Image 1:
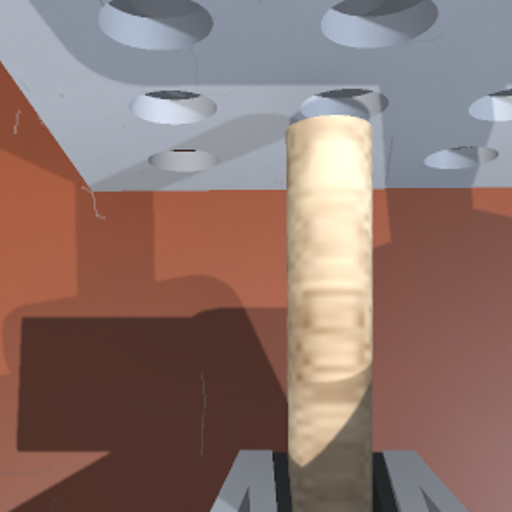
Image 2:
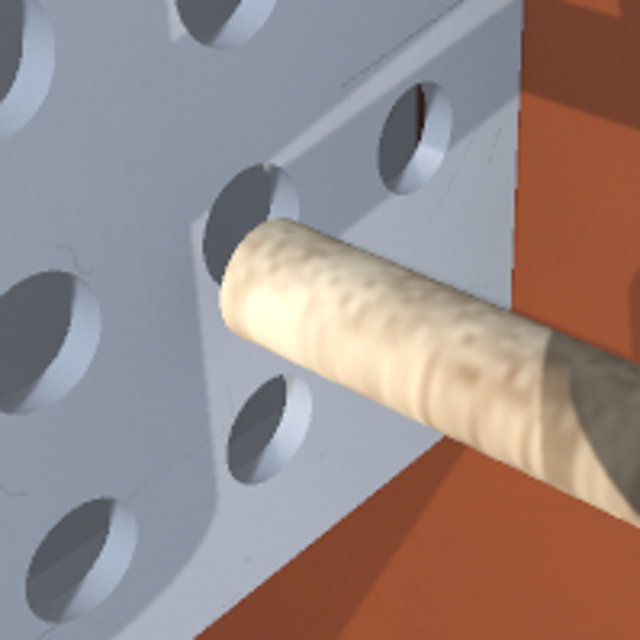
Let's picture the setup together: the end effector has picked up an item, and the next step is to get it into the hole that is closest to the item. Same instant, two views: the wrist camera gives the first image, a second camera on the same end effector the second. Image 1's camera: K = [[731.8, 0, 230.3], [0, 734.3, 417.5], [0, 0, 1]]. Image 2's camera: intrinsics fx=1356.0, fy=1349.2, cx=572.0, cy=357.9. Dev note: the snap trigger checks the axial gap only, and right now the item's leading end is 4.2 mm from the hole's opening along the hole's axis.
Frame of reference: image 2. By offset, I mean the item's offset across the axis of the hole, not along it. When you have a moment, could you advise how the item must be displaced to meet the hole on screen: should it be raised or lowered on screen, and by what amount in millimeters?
Raised, 3.7 mm

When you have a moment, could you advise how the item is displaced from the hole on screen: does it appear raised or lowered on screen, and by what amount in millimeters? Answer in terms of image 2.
Lowered, 3.7 mm
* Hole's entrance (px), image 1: [343, 106]
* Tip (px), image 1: [328, 131]
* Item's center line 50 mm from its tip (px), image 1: [330, 508]
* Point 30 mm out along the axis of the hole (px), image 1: [344, 329]
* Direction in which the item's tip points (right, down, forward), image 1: [-0.01, -1.00, -0.04]
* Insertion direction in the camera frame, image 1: [-0.01, -1.00, -0.04]
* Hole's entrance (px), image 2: [252, 227]
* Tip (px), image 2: [267, 278]
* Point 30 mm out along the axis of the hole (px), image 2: [528, 345]
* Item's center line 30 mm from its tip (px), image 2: [550, 405]
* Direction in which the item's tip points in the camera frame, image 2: [-0.83, -0.36, 0.42]
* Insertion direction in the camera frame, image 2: [-0.83, -0.36, 0.42]
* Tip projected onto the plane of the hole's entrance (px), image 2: [233, 263]
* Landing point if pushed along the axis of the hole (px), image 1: [328, 98]

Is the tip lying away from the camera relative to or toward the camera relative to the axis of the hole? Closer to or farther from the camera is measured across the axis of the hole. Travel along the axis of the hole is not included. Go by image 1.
Toward
